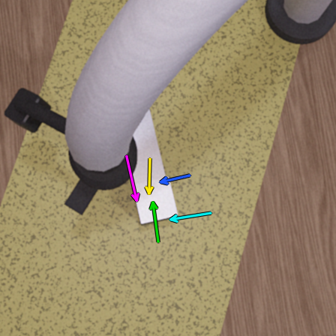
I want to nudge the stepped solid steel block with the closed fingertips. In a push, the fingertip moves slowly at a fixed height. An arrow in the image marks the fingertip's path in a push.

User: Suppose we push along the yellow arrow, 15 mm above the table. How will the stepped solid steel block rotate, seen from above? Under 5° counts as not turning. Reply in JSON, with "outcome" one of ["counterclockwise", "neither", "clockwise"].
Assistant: {"outcome": "neither"}
